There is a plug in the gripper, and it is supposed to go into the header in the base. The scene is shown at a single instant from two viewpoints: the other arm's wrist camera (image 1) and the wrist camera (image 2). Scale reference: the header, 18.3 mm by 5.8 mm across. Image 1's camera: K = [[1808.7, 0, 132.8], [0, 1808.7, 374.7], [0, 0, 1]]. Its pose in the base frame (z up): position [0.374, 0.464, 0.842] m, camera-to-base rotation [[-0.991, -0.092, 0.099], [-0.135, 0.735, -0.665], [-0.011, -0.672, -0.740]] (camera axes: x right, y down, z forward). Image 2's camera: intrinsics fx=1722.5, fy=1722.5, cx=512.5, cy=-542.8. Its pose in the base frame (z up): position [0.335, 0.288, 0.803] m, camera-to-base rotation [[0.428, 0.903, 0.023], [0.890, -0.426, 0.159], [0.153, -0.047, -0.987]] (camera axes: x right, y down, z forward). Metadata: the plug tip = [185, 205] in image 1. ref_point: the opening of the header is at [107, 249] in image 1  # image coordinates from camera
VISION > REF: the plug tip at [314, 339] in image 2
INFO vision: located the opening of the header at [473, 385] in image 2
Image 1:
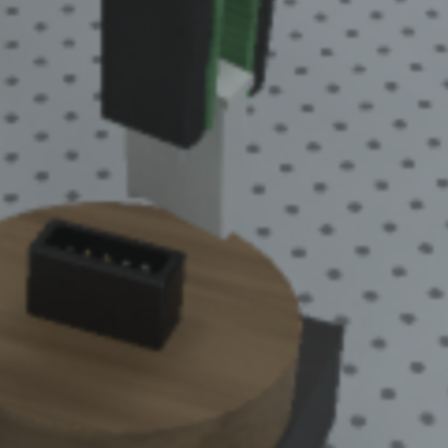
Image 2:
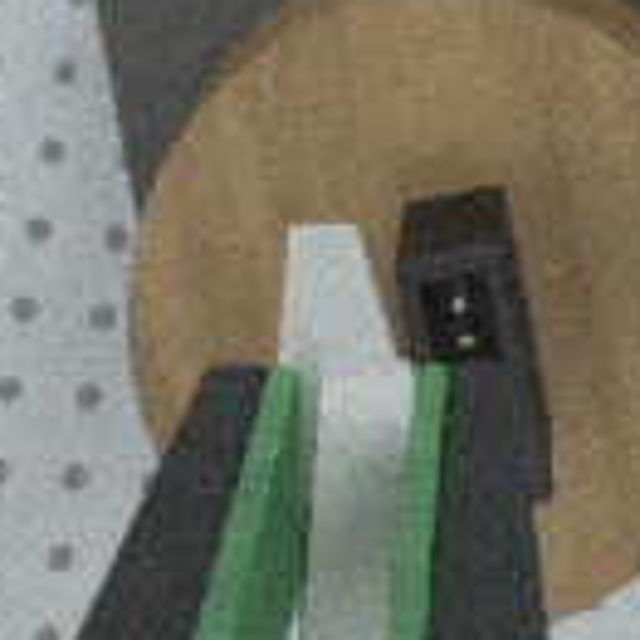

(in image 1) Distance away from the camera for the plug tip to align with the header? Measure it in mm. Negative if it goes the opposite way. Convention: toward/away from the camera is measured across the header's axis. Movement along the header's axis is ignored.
-8
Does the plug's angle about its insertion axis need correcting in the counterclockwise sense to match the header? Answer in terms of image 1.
Yes.
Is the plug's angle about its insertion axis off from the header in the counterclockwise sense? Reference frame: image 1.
No.
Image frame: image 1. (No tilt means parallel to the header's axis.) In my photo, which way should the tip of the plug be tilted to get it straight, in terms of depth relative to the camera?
Toward the camera
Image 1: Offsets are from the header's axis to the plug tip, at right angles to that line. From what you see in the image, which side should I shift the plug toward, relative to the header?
The left
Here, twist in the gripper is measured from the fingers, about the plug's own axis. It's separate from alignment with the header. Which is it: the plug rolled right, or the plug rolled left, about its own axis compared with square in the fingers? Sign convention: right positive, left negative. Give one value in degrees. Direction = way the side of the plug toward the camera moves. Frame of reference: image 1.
-4.6
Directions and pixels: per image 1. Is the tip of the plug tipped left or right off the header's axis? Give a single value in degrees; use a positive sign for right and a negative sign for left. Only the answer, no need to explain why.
4.3
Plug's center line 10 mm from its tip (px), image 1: [184, 156]
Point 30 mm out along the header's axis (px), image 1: [115, 68]
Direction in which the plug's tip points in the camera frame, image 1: [0.04, 0.63, 0.77]
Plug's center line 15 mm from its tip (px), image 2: [334, 431]
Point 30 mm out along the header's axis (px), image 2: [460, 628]
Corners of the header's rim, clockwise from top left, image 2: [416, 283], [485, 269], [530, 488], [461, 502]
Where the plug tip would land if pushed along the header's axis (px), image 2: [319, 319]
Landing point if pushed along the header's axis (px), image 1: [183, 222]
